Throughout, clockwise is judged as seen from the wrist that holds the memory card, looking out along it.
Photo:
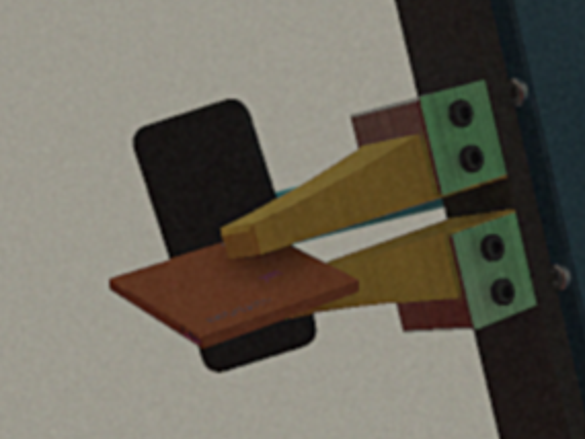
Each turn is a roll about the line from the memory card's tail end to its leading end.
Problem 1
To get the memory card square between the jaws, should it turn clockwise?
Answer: Yes
